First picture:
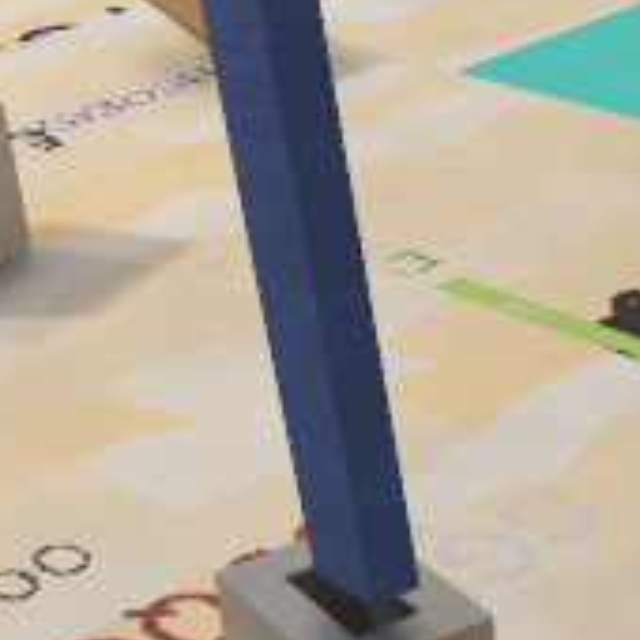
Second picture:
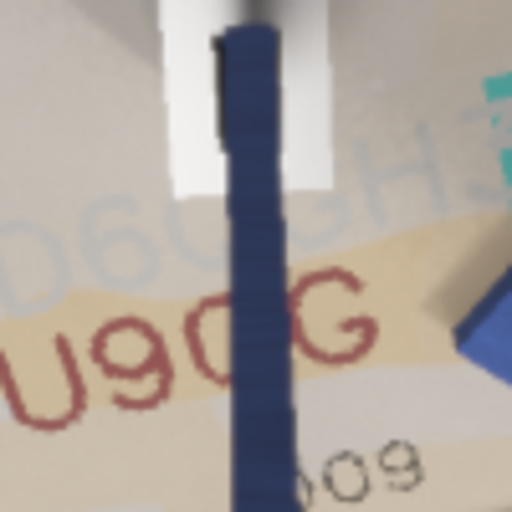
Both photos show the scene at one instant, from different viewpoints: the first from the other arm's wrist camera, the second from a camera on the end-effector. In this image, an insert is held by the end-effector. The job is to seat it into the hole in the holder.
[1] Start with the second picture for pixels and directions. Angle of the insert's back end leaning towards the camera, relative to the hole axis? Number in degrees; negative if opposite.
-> -10
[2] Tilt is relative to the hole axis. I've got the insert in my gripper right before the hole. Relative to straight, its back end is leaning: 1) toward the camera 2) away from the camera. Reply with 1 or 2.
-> 2
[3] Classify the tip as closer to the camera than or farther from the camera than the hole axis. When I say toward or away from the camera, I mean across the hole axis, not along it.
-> Closer
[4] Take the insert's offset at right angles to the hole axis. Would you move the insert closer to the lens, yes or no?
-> No
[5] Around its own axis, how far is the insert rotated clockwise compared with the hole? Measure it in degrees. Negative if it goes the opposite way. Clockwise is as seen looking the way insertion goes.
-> 2
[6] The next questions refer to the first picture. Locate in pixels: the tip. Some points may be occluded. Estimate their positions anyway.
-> (366, 579)
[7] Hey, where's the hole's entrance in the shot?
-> (350, 594)
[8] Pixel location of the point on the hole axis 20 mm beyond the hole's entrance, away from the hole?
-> (333, 427)
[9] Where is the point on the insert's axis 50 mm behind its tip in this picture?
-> (274, 87)
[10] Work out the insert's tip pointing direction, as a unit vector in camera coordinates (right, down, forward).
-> [0.13, 0.88, 0.46]
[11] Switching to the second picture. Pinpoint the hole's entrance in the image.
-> (248, 92)
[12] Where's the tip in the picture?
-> (249, 72)
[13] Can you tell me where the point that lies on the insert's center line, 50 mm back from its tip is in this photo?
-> (259, 368)
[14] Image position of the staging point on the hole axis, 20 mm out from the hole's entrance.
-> (251, 167)
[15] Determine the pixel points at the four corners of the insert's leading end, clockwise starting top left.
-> (223, 24), (274, 23), (274, 119), (224, 119)
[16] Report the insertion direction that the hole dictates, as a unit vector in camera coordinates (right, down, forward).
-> [0.00, -0.46, 0.89]
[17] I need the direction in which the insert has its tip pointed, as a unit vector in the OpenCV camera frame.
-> [0.00, -0.61, 0.79]
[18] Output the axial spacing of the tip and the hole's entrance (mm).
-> 4.0 mm
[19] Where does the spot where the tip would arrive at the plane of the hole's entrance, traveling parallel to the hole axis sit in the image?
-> (248, 59)
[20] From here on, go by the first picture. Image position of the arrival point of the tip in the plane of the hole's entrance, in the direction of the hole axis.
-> (369, 611)
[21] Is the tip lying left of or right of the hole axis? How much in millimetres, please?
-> Right, 1.8 mm
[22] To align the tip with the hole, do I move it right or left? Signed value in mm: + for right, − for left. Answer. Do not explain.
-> -1.8
